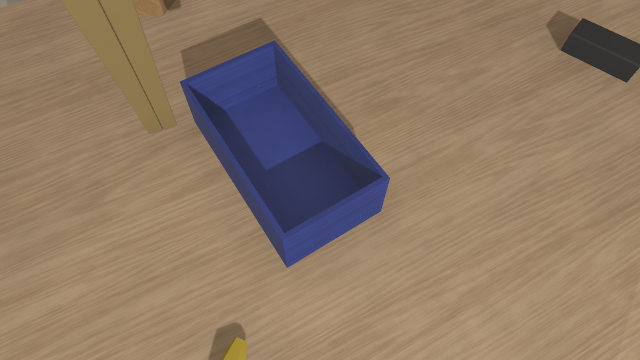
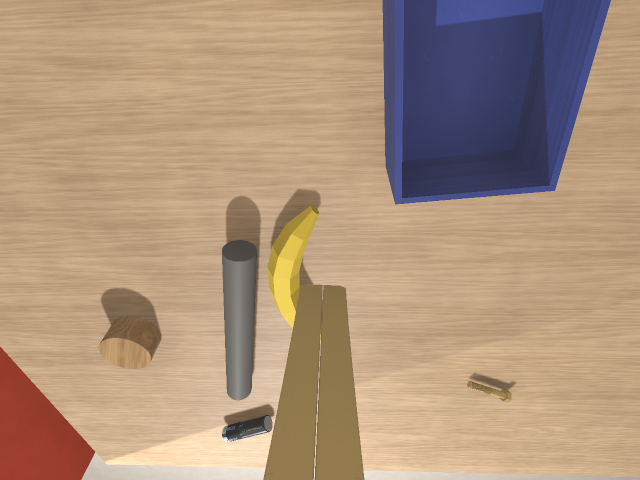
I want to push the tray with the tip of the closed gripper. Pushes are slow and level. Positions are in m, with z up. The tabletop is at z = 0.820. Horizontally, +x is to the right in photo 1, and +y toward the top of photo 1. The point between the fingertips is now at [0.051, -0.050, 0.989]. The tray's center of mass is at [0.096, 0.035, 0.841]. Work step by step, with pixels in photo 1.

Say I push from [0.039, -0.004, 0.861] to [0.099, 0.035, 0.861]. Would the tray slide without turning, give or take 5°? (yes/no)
Center of mass: [281, 151]
Path: [204, 178] to [283, 137]
Looking along the push, its line passes 0.002 m right of the center of mass.
That leaves almost no lever to turn it.
Answer: yes
